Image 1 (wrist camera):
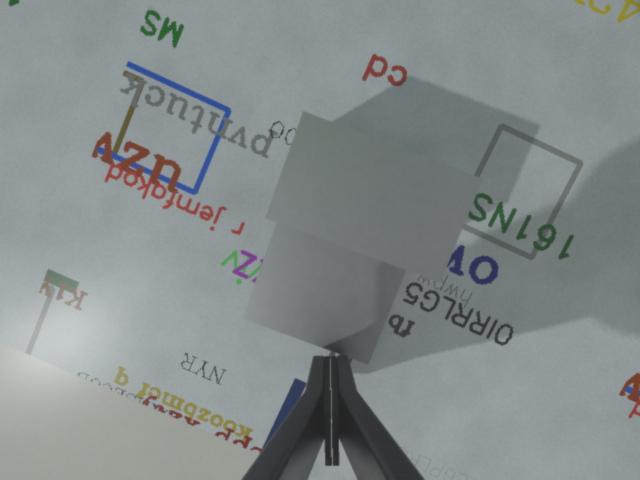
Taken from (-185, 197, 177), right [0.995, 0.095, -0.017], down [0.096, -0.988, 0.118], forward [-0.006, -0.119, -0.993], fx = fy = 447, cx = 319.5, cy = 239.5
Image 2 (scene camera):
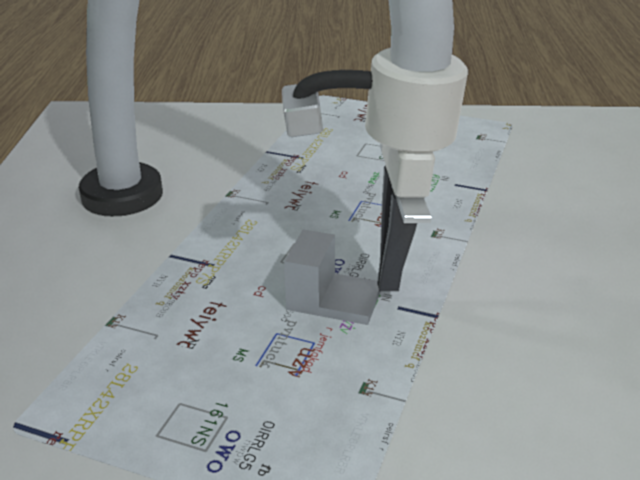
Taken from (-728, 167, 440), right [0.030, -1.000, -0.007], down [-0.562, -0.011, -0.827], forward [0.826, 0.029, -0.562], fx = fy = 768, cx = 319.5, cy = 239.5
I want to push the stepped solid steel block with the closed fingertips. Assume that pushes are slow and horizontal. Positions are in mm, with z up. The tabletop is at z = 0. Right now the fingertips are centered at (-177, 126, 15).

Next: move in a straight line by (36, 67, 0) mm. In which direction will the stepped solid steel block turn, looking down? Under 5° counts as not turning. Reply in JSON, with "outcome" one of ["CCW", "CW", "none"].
{"outcome": "CCW"}

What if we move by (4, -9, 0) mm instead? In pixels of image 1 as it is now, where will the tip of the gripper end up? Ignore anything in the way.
(339, 400)

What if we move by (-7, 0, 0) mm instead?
(312, 376)

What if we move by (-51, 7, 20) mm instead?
(183, 368)
